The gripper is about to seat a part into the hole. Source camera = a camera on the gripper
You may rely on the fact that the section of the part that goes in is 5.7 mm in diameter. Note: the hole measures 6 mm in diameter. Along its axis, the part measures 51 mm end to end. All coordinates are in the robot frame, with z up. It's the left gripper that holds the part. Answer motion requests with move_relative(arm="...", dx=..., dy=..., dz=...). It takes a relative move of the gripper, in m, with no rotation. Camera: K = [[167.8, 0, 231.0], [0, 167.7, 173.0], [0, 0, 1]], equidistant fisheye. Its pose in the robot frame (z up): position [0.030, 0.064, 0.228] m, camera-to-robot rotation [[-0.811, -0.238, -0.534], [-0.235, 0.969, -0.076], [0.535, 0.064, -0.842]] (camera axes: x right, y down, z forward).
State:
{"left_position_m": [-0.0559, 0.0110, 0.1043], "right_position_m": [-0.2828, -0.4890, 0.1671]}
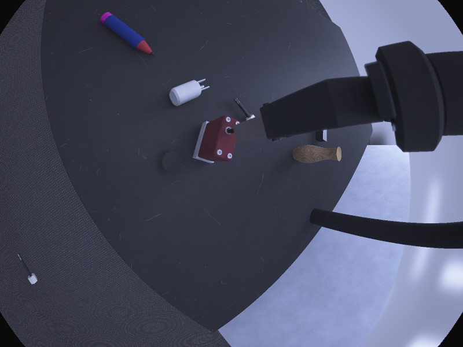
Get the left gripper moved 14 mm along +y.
move_relative(arm="left", dx=0.0000, dy=0.0140, dz=0.0000)
